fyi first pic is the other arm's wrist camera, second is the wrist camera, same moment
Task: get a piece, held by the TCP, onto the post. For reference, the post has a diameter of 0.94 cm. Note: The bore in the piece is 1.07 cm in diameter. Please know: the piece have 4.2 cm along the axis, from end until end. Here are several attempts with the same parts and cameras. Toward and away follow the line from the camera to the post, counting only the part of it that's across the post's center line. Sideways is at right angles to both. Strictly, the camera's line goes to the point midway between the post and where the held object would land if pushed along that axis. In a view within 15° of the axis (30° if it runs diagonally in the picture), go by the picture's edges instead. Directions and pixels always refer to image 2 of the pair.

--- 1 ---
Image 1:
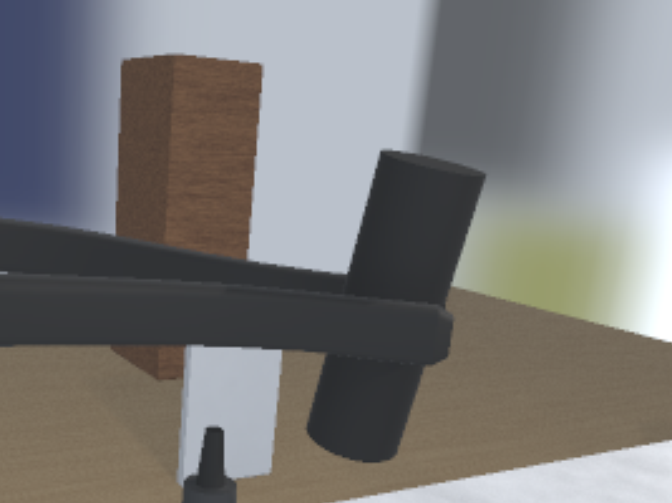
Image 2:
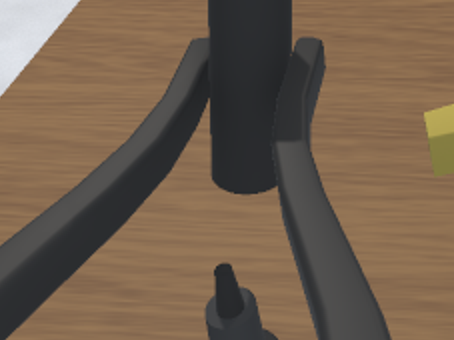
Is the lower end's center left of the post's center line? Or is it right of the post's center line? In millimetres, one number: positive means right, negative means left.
7.4
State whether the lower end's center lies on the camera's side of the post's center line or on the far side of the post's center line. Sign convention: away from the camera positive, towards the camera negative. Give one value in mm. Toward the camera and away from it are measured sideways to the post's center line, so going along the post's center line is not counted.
19.7
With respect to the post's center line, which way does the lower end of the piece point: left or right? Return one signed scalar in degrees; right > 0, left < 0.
-8
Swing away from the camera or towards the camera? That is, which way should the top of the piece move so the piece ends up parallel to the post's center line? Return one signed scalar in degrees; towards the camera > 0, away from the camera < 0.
6
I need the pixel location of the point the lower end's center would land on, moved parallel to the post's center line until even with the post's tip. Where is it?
(251, 177)

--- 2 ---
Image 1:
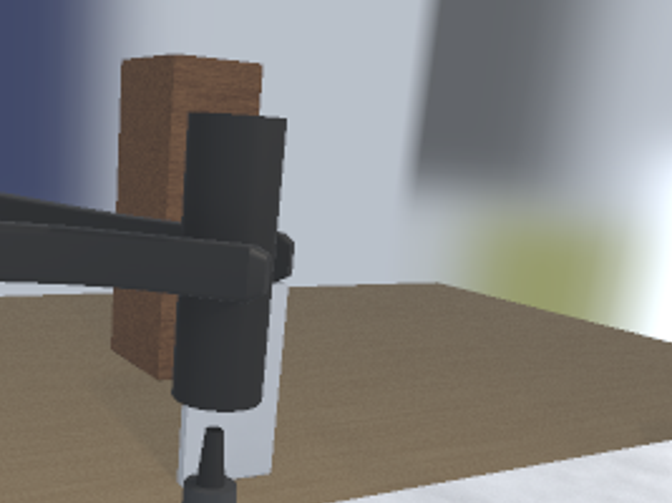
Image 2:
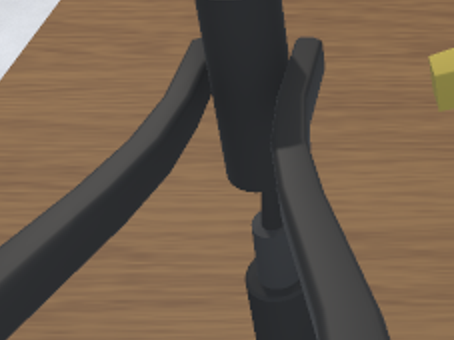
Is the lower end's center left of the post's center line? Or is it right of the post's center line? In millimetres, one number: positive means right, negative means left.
0.0
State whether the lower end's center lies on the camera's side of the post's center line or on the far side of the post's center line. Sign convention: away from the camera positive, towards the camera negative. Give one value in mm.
0.0
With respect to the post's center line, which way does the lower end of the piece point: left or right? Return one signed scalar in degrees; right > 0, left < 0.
0
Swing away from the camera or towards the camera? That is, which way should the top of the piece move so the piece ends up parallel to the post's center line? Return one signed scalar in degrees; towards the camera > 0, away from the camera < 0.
0
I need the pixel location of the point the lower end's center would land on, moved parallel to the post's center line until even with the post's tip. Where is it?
(268, 186)
